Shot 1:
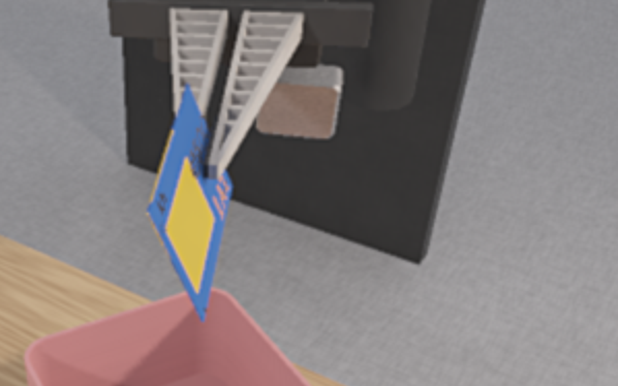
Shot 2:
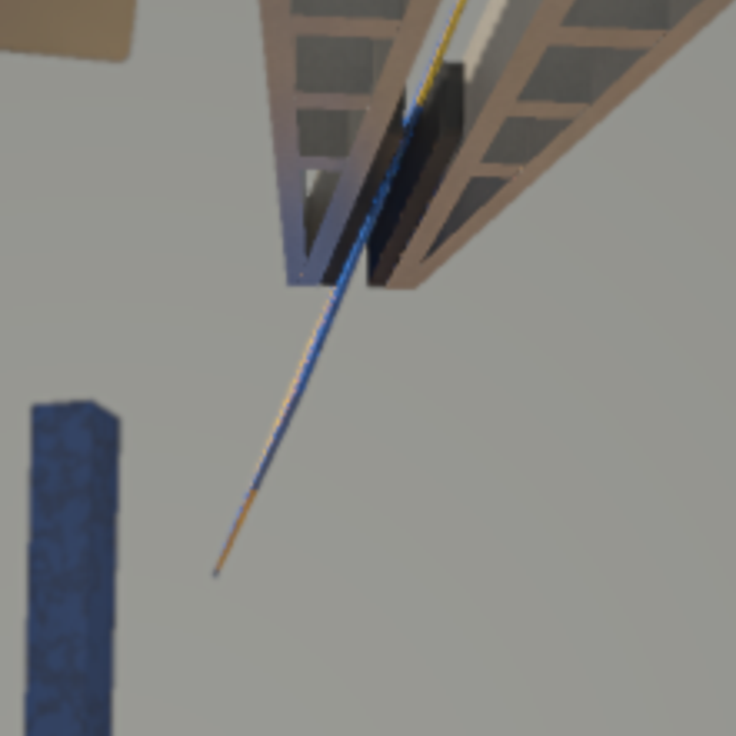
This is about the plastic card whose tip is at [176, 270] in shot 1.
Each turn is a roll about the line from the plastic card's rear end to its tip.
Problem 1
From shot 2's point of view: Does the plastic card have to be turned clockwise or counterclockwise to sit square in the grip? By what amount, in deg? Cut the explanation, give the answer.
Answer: 21° counterclockwise
